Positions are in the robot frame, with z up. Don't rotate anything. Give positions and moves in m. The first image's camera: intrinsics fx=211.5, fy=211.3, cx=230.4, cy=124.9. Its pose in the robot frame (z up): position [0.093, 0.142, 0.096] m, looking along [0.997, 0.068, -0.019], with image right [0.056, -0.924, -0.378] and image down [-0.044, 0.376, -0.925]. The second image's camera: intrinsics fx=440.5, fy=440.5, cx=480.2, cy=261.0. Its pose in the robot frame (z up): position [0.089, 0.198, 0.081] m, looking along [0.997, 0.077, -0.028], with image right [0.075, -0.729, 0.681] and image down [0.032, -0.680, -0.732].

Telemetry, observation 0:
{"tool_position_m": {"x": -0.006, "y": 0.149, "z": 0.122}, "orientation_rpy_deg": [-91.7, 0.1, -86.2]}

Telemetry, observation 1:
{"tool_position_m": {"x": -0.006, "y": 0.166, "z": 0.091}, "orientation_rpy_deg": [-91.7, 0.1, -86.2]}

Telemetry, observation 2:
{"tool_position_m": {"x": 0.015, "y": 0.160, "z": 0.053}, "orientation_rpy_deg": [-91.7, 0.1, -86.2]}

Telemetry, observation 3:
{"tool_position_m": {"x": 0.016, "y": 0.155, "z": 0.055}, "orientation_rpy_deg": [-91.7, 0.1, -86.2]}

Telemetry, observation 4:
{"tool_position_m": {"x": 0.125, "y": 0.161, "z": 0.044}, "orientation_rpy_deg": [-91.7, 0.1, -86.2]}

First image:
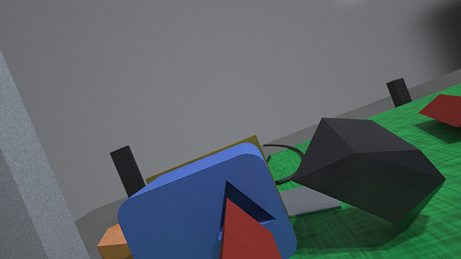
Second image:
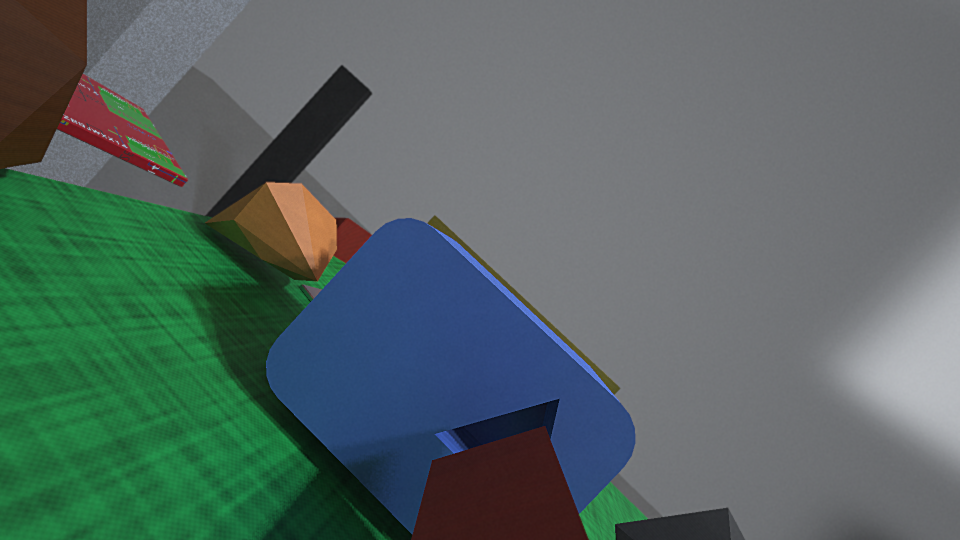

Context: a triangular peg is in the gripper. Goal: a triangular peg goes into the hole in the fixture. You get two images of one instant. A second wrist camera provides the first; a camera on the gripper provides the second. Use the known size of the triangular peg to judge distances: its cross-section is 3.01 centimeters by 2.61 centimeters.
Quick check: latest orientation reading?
[-91.7, 0.1, -86.2]
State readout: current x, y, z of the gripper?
{"x": 0.125, "y": 0.161, "z": 0.044}
